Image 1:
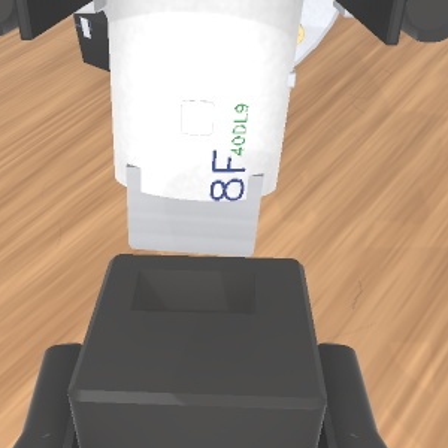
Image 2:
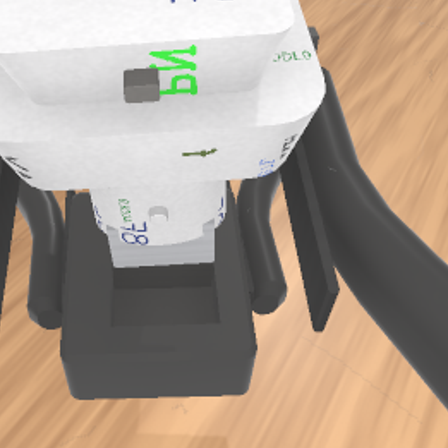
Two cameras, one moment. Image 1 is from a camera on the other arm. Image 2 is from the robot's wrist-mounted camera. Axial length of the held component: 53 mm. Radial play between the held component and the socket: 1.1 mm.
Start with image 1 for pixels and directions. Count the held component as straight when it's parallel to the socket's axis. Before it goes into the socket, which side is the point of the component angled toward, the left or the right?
It's angled toward the left.
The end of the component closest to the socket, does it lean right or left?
It leans left.
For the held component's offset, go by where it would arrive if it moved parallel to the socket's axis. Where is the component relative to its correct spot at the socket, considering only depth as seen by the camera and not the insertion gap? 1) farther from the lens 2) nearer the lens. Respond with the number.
2
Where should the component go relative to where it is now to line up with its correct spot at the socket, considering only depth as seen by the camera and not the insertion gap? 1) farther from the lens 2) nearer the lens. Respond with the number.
1
